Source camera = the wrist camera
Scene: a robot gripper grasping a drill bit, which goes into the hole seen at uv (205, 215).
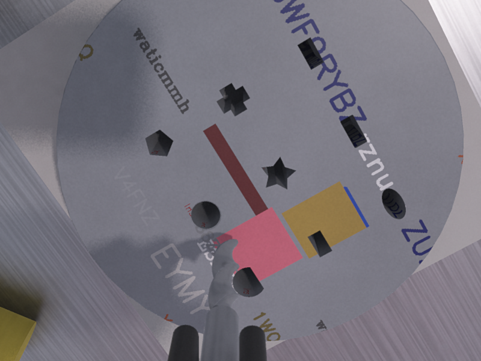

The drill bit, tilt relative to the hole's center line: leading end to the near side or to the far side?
far side

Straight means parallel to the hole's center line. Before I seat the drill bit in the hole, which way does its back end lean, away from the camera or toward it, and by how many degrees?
Toward the camera, by 2.8 degrees.

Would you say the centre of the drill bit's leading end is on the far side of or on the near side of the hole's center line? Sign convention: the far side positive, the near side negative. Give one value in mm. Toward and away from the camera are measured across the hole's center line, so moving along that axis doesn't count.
6.7

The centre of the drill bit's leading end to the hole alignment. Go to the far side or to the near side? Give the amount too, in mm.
6.7 mm to the near side
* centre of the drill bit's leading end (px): (227, 246)
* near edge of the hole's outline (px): (207, 201)
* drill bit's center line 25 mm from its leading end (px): (224, 282)
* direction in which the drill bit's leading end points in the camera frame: [0.00, -0.24, 0.97]
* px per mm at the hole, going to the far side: 3.3
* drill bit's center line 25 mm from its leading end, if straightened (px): (224, 286)
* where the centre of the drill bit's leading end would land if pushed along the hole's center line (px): (227, 239)
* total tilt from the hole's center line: 2.8 degrees
